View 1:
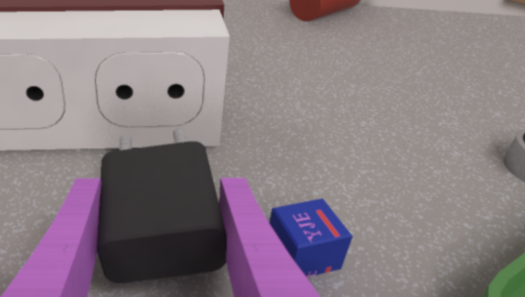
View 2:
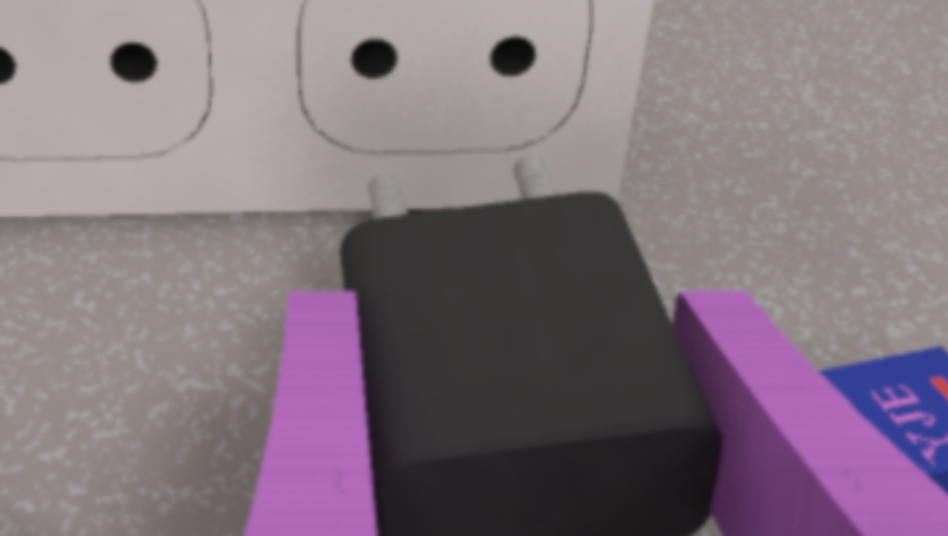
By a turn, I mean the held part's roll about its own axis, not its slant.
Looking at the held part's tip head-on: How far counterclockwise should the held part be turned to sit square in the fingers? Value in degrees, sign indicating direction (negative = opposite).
+6
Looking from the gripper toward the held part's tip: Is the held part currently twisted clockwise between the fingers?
no
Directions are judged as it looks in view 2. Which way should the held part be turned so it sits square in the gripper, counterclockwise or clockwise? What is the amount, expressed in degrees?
6° clockwise
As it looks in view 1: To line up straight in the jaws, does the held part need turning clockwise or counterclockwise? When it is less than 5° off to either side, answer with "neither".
clockwise
